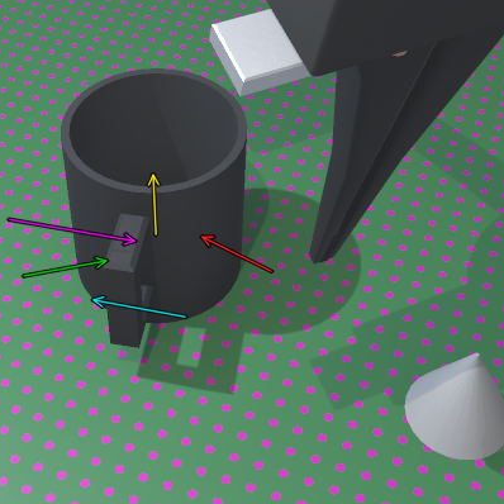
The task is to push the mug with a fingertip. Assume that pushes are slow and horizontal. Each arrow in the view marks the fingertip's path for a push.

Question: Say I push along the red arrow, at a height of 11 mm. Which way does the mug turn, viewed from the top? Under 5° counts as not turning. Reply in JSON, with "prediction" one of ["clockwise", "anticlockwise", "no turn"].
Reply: {"prediction": "anticlockwise"}
